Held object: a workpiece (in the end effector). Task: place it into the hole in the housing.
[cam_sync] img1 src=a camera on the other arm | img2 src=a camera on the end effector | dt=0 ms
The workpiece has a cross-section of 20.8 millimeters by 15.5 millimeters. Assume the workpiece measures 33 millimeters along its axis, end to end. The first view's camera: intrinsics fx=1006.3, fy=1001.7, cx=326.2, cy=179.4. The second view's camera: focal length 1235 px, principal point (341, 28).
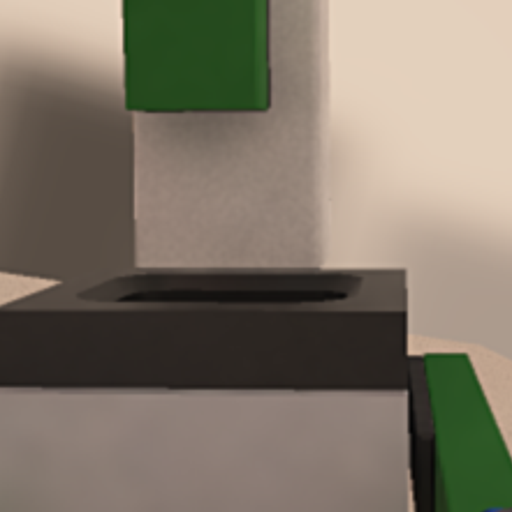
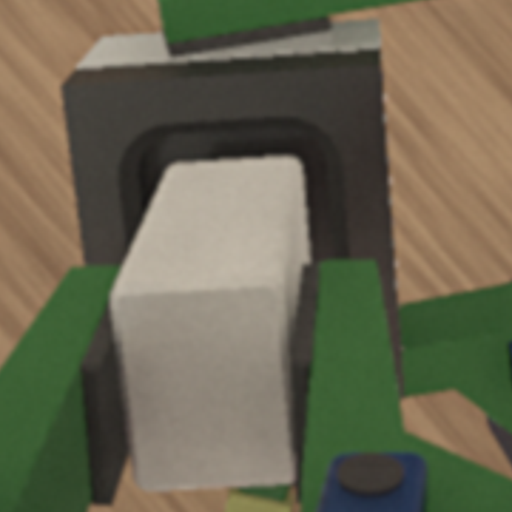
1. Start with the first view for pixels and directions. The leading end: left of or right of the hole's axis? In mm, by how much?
1.3 mm right
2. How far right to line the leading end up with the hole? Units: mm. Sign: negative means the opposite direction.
-1.3
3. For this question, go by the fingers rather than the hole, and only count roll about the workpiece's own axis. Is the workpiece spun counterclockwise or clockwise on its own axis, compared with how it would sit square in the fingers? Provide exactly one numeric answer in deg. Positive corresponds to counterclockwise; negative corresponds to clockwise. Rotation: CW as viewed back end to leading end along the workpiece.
2.4
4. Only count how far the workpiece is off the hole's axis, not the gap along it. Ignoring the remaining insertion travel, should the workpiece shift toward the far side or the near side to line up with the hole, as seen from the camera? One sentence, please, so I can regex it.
It should shift toward the far side.
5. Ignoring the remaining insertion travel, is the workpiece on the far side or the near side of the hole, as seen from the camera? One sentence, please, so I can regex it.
It is on the near side.
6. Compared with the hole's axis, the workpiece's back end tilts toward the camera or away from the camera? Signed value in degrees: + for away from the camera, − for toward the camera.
0.0
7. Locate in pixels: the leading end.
(238, 266)
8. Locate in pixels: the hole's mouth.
(226, 286)
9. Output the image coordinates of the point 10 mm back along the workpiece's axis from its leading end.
(237, 181)
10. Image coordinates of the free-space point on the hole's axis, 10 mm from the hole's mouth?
(225, 201)
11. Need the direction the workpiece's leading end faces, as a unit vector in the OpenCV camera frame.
[0.01, 1.00, 0.03]
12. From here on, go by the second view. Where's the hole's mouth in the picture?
(237, 247)
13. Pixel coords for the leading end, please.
(241, 243)
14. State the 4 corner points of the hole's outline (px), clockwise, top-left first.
(130, 142), (322, 130), (340, 348), (156, 359)
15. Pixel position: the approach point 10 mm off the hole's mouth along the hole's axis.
(228, 284)
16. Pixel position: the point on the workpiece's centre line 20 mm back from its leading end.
(221, 323)
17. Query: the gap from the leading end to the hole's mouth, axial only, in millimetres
2.4
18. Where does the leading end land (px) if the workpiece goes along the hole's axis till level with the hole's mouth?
(243, 235)
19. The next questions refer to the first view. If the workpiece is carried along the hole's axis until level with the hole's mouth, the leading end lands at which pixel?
(238, 287)
